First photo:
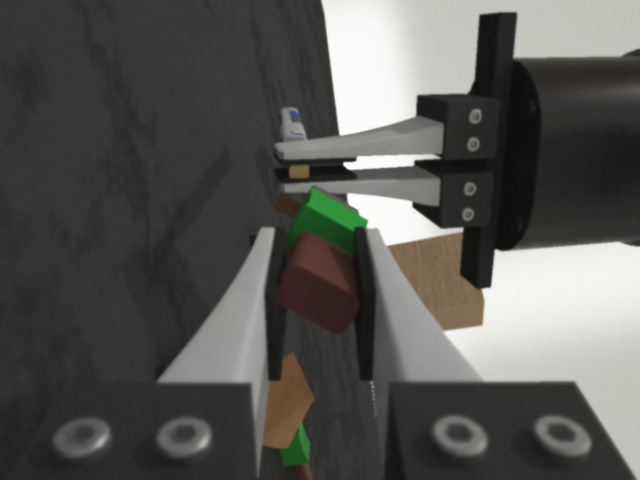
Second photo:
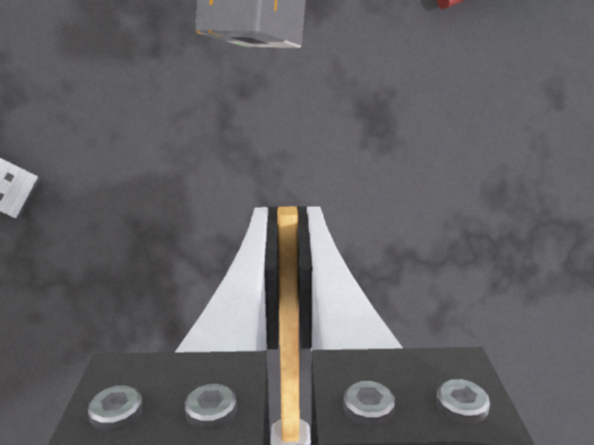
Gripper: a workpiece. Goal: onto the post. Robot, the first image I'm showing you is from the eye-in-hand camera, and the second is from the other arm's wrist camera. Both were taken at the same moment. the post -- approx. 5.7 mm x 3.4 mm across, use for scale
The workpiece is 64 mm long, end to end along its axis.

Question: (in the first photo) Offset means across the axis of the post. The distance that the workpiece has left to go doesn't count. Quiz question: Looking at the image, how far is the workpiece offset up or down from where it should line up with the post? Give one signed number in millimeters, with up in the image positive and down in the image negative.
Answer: -5.2 mm
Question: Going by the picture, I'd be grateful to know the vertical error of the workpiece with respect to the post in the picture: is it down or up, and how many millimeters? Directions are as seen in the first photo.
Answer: Down, 5.2 mm
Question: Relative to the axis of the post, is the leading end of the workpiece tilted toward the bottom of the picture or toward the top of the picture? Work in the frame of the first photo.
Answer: down
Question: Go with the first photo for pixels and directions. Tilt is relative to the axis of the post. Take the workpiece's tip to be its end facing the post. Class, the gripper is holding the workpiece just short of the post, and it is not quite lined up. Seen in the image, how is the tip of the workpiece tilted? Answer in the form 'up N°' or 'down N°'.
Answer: down 6°
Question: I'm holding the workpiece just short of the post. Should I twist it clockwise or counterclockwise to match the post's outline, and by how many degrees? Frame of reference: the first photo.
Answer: Counterclockwise, 30 degrees.
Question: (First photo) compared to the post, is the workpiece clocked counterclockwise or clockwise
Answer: clockwise
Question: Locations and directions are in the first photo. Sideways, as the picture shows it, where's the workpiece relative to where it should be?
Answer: Too far right
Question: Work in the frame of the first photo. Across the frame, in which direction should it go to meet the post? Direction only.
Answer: left
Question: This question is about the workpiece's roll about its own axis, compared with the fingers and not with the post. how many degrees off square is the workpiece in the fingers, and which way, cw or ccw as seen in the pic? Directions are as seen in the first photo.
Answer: 29° cw
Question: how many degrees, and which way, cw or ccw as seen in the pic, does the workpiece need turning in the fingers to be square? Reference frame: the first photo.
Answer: 29° ccw
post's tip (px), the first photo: (299, 172)
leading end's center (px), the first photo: (326, 216)
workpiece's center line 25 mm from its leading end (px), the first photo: (323, 238)
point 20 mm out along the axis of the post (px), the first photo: (302, 188)
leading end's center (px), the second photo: (250, 40)
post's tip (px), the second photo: (287, 210)
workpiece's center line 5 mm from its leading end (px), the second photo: (252, 5)
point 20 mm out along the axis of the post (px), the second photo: (285, 93)
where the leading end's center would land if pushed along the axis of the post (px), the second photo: (255, 220)
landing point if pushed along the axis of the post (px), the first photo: (318, 189)
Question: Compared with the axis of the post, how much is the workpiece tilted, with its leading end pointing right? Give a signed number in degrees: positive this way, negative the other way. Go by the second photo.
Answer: -6
